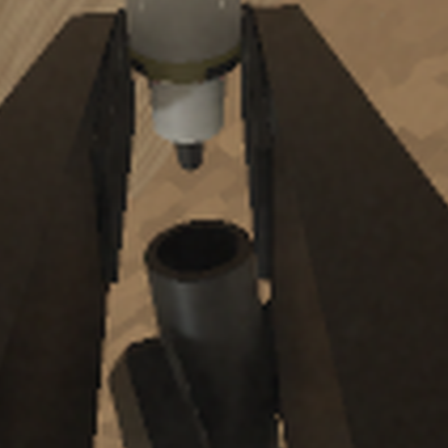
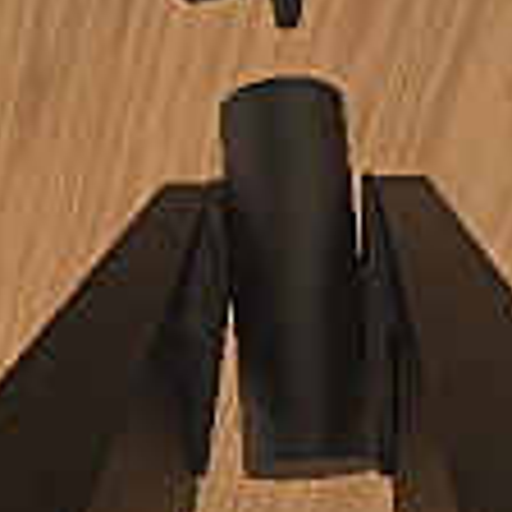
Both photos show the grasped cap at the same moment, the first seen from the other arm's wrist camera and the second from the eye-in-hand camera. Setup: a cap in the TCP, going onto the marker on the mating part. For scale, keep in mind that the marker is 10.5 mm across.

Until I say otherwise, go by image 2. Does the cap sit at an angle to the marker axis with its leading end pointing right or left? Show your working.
Leading end at [280, 105]
30 mm back along its center line: [301, 339]
If it were straight, that would be at [287, 346]
The difference has a component of 14.1 px right
At about 8.39 px/mm, that's 14.1 / 8.39 = 1.7 mm
Its tail end leans asin(1.7 / 30) = 3° that way, so its leading end points left
=> left
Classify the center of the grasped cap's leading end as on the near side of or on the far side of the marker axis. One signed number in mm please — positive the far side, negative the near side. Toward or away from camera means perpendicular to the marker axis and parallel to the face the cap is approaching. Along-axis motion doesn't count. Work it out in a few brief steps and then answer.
Image 2: leading end at [280, 105], marker at [287, 25]
Image 1: leading end at [197, 248], marker at [190, 163]
Let g be the gap along the axis, d the offset away from image 2's camera, and s the offset to the right in image 2
s ≈ -1.1 mm
In image 2 it looks 9.6 mm out along the axis: 0.92 g + 0.39 d = 9.6
In image 1 it looks 12.0 mm out along the axis: 0.82 g - 0.52 d - 0.23 s = 12.0
Solving: g = 12.0 mm, d = -3.7 mm
=> -3.7
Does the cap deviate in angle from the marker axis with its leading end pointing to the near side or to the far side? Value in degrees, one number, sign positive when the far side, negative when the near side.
8
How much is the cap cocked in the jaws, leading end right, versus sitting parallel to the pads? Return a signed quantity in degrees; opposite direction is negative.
-4
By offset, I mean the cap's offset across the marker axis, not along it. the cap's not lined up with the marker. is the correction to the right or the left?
to the right
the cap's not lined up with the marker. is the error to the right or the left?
to the left
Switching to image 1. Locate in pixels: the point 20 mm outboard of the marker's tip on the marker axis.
[195, 274]
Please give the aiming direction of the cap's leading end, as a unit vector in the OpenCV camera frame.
[-0.18, -0.87, -0.45]
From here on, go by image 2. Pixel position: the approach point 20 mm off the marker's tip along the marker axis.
[291, 176]
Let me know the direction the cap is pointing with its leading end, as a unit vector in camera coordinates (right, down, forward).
[-0.06, -0.96, 0.26]
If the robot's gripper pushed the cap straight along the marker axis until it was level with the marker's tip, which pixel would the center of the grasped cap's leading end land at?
[278, 13]
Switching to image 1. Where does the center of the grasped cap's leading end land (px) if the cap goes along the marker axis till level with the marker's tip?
[194, 179]
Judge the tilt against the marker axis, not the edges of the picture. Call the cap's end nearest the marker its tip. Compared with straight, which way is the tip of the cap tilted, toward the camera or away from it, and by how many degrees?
Away from the camera, 6°
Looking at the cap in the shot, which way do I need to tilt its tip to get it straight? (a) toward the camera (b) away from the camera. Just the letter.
a
